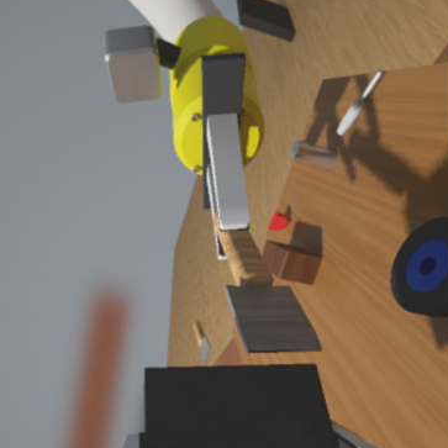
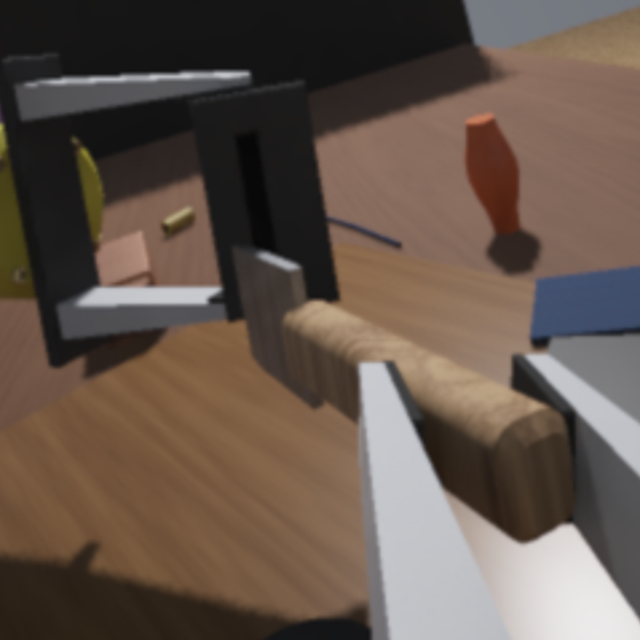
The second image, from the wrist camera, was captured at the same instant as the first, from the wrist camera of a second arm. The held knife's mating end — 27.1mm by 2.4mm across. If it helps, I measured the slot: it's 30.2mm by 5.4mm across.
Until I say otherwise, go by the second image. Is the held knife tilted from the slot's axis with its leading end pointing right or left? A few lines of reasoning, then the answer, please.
Leading end at (244, 300)
50 mm back along its center line: (338, 357)
If it were straight, that would be at (239, 386)
The difference has a component of 100.8 px right
At about 5.93 px/mm, that's 100.8 / 5.93 = 17.0 mm
Its back end leans asin(17.0 / 50) = 20° that way, so its leading end points left
So: Left
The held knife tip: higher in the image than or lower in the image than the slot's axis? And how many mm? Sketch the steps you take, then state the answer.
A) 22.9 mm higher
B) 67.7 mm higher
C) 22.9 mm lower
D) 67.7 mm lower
Leading end at (244, 300), slot at (256, 197)
Gap along the axis ≈ 6.4 mm
Pushed straight in, it lands at (244, 293)
Its miss has a component of 95.7 px down in the image
Scale that way ≈ 4.17 px/mm
Offset = 95.7 / 4.17 = 22.9 mm
So: C
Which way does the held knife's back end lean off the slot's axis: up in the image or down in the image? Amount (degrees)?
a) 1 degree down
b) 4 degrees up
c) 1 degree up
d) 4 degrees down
b
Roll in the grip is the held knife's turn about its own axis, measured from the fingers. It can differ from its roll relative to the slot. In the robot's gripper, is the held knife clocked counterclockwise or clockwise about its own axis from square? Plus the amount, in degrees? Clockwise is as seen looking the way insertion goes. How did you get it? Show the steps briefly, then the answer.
Across its leading end, its midline runs from (234, 245) to (253, 355)
Square in the fingers, that would run from (243, 244) to (244, 357)
So it's rolled about 10° counterclockwise
So: Counterclockwise, 10 degrees
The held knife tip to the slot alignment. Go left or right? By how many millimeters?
Right, 2.9 mm
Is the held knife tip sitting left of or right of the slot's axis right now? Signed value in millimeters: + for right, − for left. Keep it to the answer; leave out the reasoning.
-2.9
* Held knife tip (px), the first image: (285, 351)
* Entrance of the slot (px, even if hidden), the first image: (219, 378)
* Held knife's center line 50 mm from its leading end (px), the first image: (249, 269)
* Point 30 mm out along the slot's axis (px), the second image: (256, 219)
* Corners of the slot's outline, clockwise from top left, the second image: (234, 136), (256, 132), (278, 256), (255, 261)
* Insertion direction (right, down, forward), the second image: [-0.11, -0.05, 0.99]
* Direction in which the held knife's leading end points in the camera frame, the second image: [-0.44, 0.01, 0.90]
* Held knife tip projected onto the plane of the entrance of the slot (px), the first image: (289, 369)
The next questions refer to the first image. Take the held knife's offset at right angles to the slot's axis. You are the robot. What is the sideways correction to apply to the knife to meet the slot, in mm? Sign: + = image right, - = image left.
-23.1 mm
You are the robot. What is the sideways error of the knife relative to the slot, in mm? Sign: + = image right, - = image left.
+23.1 mm
